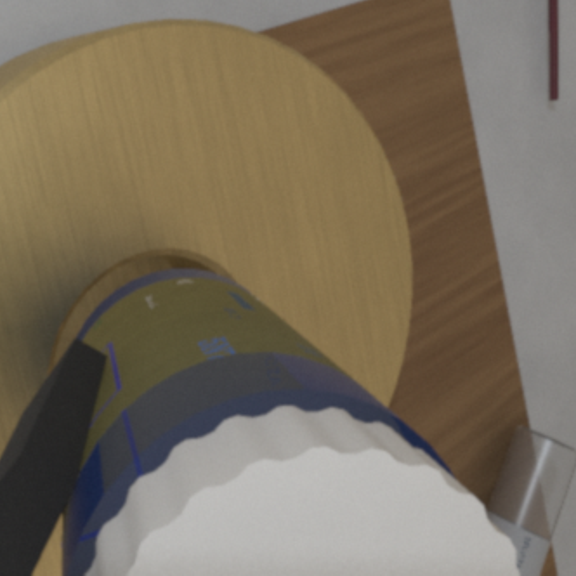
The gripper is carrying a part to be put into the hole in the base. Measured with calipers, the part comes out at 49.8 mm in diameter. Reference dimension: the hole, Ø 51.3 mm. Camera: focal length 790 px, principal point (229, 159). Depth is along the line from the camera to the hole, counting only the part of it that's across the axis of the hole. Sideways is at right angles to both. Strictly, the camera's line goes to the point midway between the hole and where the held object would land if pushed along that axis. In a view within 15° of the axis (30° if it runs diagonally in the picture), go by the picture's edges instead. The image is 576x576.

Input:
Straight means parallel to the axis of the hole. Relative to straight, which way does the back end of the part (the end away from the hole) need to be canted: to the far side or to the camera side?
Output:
Far side
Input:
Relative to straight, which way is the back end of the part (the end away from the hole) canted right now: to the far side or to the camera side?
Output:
Camera side
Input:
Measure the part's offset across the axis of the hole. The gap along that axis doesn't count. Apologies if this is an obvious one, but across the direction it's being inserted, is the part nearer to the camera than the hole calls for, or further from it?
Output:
nearer
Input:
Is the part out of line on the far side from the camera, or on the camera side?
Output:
On the camera side, 1.0 mm.
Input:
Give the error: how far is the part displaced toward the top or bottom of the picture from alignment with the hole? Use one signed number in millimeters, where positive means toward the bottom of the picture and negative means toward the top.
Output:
+0.6 mm
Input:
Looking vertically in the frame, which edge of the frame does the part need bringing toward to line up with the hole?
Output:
The top edge
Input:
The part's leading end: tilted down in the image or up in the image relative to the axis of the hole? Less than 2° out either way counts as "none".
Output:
Up
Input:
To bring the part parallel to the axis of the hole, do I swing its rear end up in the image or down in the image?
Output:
Up
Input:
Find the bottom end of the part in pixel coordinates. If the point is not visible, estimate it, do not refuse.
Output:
(178, 378)
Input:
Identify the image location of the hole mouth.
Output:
(160, 364)
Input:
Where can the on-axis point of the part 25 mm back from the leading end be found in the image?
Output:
(196, 416)
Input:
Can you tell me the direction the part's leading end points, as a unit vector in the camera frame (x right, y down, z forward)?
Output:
[-0.20, -0.02, 0.98]
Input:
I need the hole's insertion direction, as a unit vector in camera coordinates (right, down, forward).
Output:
[-0.53, -0.05, 0.85]
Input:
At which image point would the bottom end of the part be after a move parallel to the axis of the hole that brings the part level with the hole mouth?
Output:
(156, 364)
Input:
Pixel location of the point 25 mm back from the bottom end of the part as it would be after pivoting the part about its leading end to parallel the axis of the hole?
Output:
(239, 414)
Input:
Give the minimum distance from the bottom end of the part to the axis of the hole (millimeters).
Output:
1.2
